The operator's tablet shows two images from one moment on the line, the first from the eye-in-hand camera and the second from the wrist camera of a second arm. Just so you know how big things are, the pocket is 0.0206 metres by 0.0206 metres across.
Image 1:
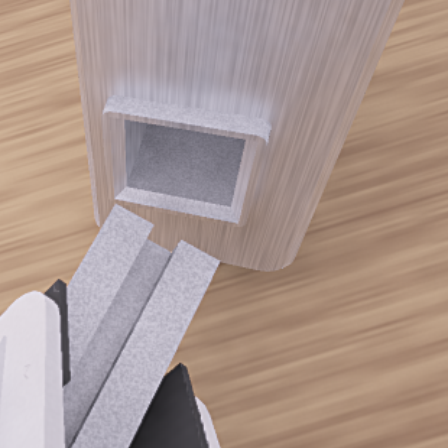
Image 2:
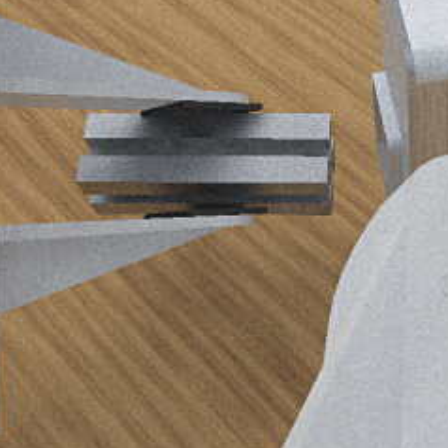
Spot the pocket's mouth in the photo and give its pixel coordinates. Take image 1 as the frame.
(177, 173)
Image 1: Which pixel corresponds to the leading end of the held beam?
(151, 254)
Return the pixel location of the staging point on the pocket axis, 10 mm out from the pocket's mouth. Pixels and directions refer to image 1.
(164, 219)
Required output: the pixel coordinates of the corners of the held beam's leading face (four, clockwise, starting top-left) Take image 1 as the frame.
(115, 203), (220, 261), (182, 298), (93, 248)
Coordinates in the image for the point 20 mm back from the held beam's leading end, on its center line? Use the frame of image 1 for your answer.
(102, 346)
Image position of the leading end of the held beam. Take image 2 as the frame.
(331, 165)
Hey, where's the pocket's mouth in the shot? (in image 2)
(381, 143)
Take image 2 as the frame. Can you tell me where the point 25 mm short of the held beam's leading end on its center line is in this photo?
(237, 164)
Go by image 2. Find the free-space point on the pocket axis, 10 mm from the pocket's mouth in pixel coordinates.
(343, 148)
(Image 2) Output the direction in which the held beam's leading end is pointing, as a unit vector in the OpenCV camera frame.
[1.00, 0.00, -0.01]
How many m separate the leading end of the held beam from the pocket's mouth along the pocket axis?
0.013 m
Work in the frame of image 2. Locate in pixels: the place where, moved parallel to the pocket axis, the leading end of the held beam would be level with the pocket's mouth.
(381, 158)
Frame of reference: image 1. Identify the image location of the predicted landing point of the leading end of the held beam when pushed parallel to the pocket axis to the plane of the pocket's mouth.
(169, 194)
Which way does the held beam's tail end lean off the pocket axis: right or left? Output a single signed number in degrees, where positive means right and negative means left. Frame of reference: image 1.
-11
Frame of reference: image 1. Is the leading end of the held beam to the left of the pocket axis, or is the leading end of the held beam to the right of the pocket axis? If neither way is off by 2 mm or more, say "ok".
ok
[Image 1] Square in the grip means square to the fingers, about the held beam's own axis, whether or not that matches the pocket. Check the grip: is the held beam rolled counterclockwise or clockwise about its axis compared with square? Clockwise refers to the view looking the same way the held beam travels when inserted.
counterclockwise
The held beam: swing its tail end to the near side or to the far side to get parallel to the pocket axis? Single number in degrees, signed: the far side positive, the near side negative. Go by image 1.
-1
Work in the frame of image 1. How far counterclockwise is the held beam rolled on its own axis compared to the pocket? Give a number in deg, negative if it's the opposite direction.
-16
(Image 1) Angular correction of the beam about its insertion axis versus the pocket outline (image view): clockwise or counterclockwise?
counterclockwise
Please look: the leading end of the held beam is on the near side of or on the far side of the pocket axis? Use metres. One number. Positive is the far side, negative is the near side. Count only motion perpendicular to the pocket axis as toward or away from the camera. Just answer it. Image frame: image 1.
0.007
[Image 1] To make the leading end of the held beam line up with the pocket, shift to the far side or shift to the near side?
near side
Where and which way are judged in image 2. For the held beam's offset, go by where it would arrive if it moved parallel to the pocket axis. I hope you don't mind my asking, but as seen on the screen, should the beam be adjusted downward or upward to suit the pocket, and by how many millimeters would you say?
Upward, 4 mm
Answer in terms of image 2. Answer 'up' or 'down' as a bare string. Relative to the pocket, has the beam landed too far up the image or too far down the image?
down
